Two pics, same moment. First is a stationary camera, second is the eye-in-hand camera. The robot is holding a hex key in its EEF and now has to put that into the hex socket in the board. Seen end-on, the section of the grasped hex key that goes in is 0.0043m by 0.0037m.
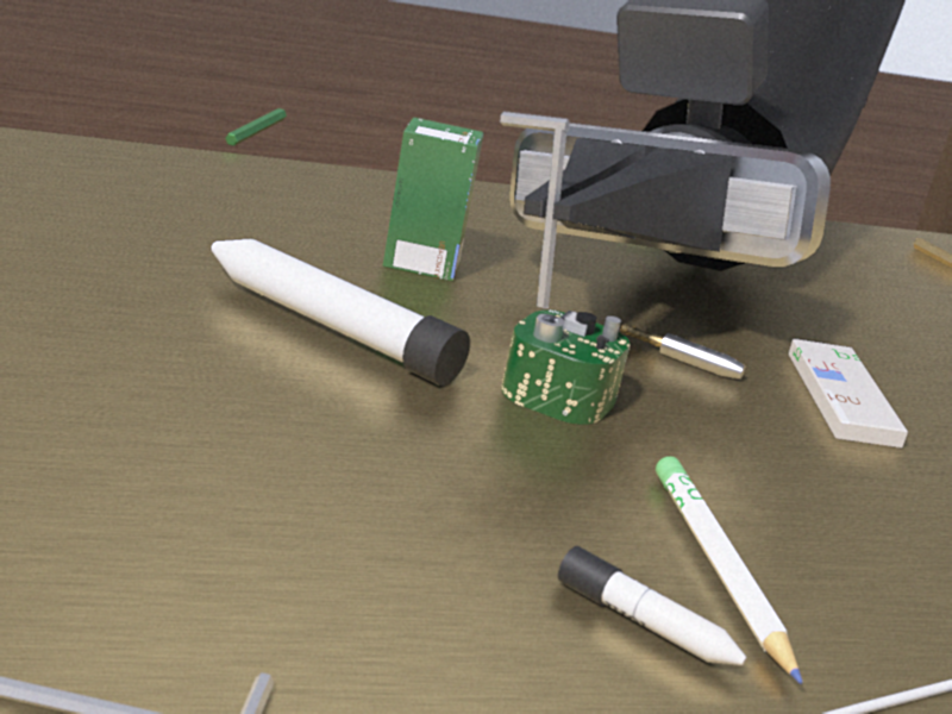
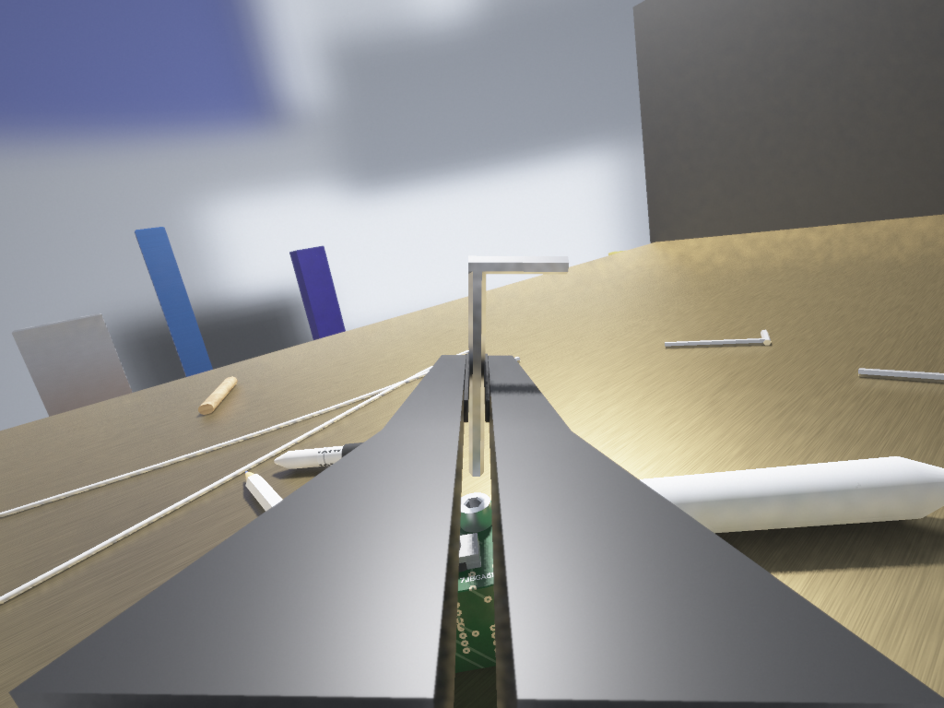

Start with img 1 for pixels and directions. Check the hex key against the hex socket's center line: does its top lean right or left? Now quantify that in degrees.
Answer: 6 degrees left
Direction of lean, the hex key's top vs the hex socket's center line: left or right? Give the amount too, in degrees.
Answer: 6 degrees left
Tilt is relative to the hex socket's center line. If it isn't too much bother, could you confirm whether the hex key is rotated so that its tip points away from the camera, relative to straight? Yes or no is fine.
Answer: No
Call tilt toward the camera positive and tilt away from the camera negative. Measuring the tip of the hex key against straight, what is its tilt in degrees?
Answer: +12°
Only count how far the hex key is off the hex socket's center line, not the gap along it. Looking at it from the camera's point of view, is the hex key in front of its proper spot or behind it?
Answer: front
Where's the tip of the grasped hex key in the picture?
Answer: (542, 306)
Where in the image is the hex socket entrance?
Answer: (551, 320)
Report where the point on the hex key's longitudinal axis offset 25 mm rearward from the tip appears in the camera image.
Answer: (550, 232)
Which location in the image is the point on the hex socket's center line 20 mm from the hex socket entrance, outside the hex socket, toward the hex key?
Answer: (563, 265)
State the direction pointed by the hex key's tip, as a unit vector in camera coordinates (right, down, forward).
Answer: [-0.09, 0.97, 0.23]
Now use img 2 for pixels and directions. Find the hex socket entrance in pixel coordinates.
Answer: (473, 502)
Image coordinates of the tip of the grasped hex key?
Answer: (476, 473)
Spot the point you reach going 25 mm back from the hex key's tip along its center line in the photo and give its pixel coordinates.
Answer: (476, 396)
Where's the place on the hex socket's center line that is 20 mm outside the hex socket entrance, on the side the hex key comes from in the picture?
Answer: (460, 437)
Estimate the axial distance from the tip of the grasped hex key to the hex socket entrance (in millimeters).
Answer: 6
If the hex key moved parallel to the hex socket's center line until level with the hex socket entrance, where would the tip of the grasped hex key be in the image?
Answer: (479, 490)
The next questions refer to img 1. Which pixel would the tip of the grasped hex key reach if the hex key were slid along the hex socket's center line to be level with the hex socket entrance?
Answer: (539, 322)
